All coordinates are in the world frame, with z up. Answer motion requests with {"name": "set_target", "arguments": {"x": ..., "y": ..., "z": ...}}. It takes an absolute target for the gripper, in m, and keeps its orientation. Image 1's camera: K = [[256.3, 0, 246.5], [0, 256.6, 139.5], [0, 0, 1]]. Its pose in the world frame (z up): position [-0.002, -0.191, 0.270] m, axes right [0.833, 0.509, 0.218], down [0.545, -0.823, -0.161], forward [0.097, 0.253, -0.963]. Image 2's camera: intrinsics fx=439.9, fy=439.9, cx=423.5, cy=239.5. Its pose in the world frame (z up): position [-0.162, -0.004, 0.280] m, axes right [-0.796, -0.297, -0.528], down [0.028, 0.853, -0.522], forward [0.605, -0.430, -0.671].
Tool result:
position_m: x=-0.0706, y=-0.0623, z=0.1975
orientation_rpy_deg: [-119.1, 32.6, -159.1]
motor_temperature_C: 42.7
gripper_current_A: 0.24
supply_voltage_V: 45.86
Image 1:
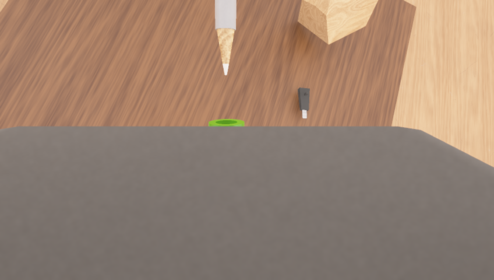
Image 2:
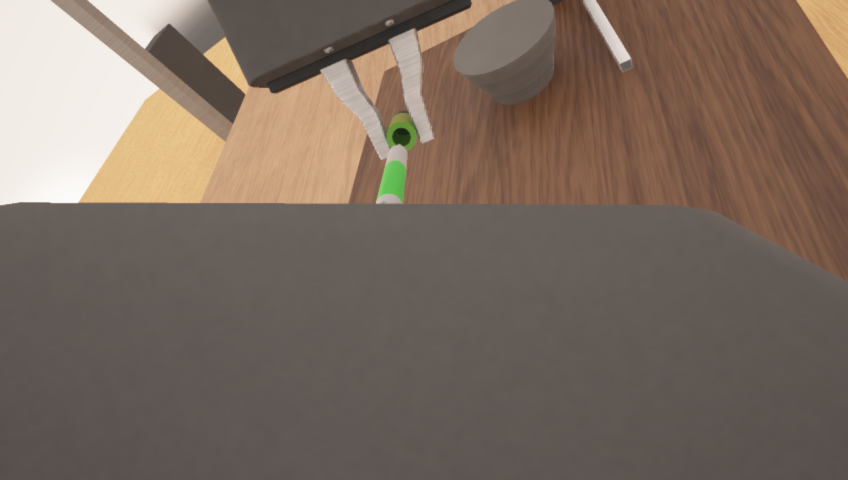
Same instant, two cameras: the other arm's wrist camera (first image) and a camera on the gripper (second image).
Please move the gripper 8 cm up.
{"name": "set_target", "arguments": {"x": -0.0706, "y": -0.0623, "z": 0.2775}}
